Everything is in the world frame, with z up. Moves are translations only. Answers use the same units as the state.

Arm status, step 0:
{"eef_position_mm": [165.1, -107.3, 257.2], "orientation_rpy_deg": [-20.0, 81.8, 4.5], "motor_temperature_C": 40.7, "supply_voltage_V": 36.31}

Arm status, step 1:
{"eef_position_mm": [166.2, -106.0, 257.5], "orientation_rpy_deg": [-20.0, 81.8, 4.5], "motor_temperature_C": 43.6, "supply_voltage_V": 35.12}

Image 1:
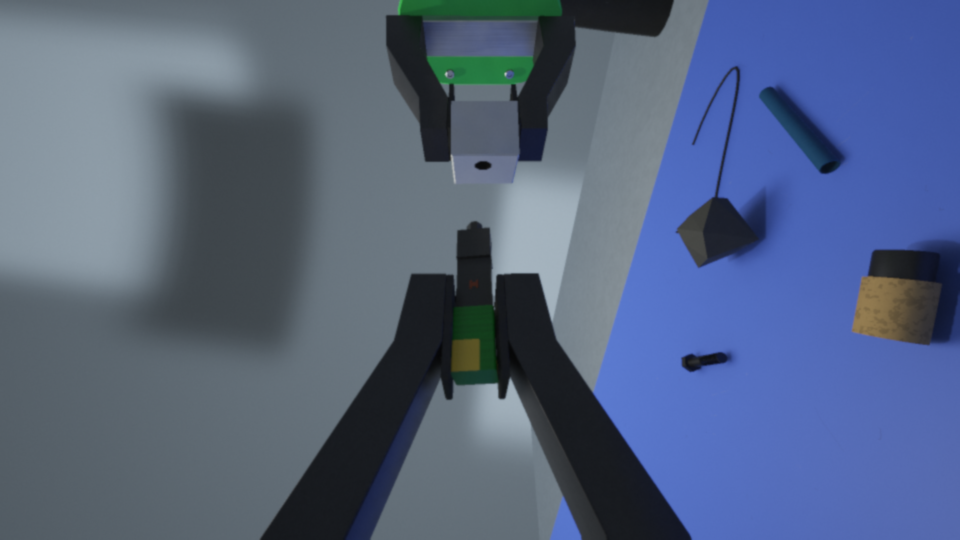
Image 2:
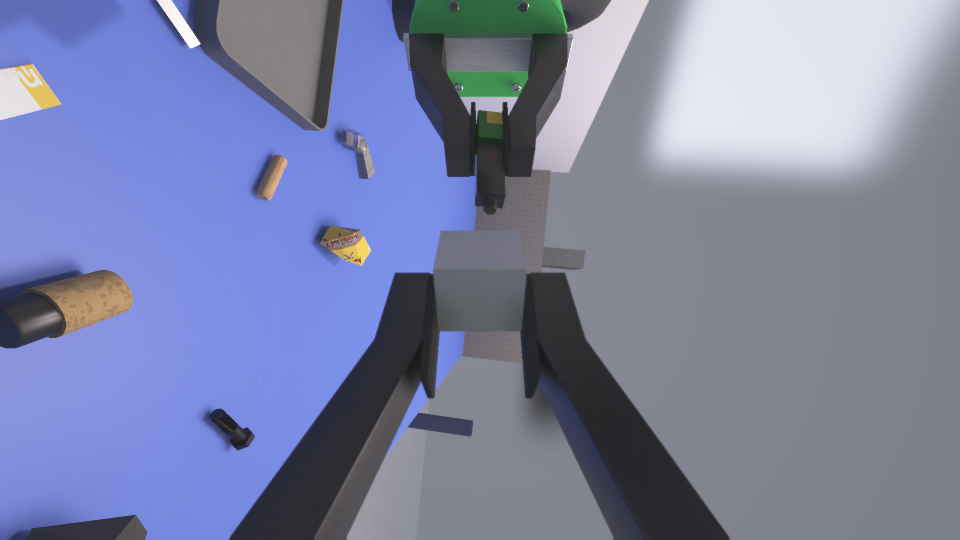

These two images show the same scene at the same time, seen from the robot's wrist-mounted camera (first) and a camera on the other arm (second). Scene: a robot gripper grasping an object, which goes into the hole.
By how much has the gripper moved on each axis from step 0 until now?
[1.1, 1.3, 0.3]
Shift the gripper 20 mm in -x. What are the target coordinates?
[146.2, -106.0, 257.5]
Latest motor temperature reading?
43.6 C
